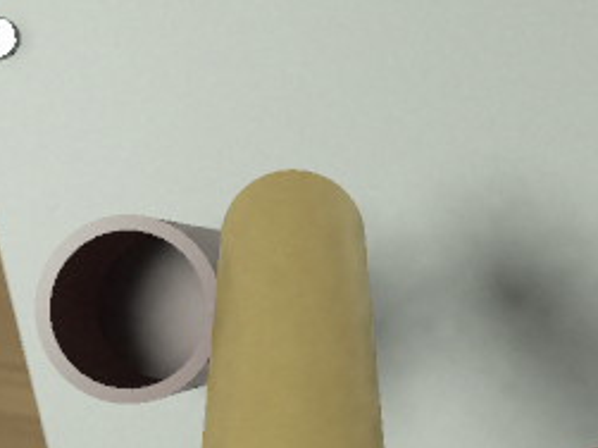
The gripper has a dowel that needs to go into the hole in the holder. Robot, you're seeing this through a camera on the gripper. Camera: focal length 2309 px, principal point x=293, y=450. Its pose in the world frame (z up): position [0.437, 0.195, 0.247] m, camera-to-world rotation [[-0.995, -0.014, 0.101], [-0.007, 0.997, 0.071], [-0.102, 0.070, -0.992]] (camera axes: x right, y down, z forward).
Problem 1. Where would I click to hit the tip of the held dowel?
x=293, y=239
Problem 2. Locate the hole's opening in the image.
x=127, y=309
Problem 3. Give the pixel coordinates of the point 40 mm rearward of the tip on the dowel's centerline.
x=293, y=432
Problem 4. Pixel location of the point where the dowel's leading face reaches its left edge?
x=220, y=241
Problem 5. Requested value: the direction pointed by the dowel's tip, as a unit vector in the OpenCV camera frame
[0.00, -0.40, 0.92]
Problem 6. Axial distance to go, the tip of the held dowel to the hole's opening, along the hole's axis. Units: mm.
Hard to tell when looking along the axis: probably 0 to 18 mm. A side view would help.
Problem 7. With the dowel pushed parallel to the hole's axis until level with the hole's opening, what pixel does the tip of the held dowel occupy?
x=298, y=240
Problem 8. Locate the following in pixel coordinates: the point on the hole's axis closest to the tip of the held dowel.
x=118, y=310
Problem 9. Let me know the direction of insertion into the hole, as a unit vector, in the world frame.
[0.00, 0.00, -1.00]
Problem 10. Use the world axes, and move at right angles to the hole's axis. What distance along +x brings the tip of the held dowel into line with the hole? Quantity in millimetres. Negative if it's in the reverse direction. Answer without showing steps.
+14.5
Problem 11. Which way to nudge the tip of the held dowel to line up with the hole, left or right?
left
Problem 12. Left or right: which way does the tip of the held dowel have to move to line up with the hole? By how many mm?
left, 14.5 mm
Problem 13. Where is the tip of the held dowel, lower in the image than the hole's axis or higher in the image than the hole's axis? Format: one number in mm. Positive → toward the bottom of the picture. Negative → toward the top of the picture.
-5.8
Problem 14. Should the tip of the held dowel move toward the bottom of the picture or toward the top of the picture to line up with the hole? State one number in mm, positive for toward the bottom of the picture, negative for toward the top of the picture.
+5.8
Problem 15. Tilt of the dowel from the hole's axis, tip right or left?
left
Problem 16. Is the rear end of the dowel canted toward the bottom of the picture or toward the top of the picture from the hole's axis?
down
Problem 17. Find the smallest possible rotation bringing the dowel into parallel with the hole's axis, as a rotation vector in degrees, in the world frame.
[20, 6, 0]
